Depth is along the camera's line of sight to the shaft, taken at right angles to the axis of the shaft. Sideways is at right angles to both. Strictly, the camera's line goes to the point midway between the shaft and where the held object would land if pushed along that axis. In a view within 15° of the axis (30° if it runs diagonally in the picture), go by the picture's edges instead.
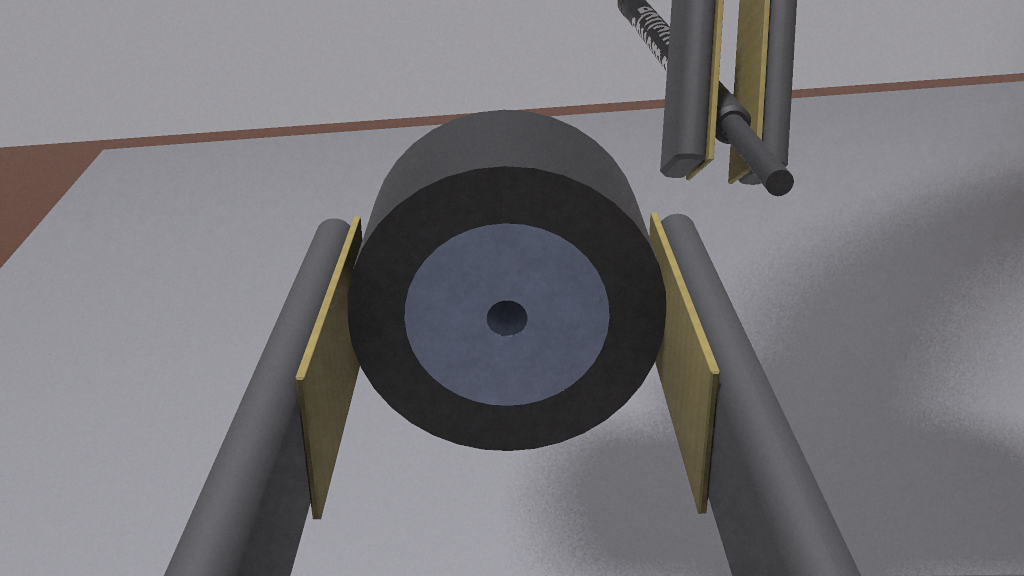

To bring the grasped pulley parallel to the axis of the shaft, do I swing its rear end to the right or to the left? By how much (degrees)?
right, 1°

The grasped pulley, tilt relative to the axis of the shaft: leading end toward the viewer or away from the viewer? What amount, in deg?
away, 1°

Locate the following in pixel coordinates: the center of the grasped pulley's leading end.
(506, 239)

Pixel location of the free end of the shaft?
(779, 183)

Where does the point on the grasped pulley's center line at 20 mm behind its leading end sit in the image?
(507, 314)

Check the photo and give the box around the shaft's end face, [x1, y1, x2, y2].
[765, 169, 793, 196]

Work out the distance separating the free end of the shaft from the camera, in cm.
12.5 cm

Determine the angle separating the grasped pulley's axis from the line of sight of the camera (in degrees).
23°

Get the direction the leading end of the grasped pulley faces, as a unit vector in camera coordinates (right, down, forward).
[-0.01, -0.43, 0.90]

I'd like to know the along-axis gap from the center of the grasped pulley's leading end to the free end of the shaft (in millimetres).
0.6 mm

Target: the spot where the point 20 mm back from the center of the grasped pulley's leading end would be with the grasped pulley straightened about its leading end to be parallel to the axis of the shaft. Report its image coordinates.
(512, 315)
